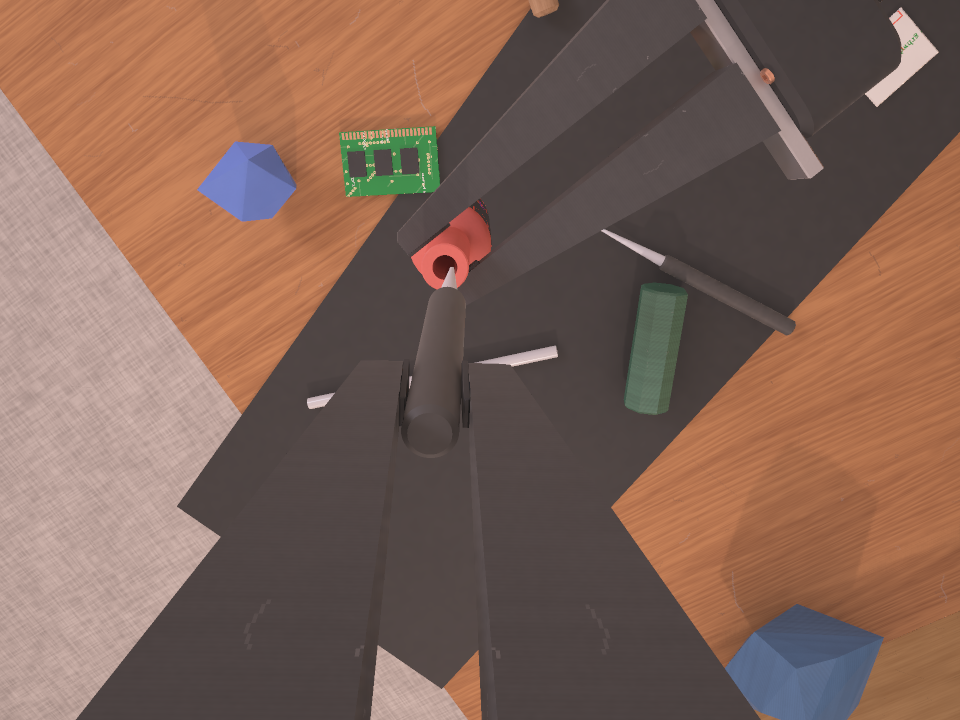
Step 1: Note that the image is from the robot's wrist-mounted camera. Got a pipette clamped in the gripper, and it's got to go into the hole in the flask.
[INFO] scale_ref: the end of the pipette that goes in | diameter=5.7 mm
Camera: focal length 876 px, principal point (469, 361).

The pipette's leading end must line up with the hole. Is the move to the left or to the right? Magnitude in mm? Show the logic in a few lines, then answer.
Tip at (452, 268), hole at (444, 267)
Gap along the axis ≈ 10.4 mm
Pushed straight in, it lands at (453, 262)
Its miss has a component of 8.2 px to the right
Scale that way ≈ 3.49 px/mm
Offset = 8.2 / 3.49 = 2.3 mm
So: 2.3 mm left

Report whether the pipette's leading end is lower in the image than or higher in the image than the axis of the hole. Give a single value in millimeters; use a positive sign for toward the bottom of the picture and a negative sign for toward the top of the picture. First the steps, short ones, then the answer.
Tip at (452, 268), hole at (444, 267)
Gap along the axis ≈ 10.4 mm
Pushed straight in, it lands at (453, 262)
Its miss has a component of 4.8 px toward the top of the picture
Scale that way ≈ 3.47 px/mm
Offset = 4.8 / 3.47 = 1.4 mm
So: -1.4

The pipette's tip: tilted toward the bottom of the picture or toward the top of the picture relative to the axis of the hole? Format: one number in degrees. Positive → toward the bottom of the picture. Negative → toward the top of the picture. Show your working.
Tip at (452, 268)
50 mm back along its center line: (445, 316)
If it were straight, that would be at (445, 306)
The difference has a component of 9.5 px toward the bottom of the picture
At about 4.45 px/mm, that's 9.5 / 4.45 = 2.1 mm
Its rear end leans asin(2.1 / 50) = 2° that way, so its tip points toward the top of the picture
So: -2

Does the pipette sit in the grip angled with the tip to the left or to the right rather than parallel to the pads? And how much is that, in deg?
2 deg right
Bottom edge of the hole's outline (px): (444, 279)
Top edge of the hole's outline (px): (444, 255)
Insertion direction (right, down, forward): [0.01, -0.27, 0.96]
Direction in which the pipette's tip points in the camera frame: [0.01, -0.31, 0.95]
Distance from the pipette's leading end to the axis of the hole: 2.7 mm
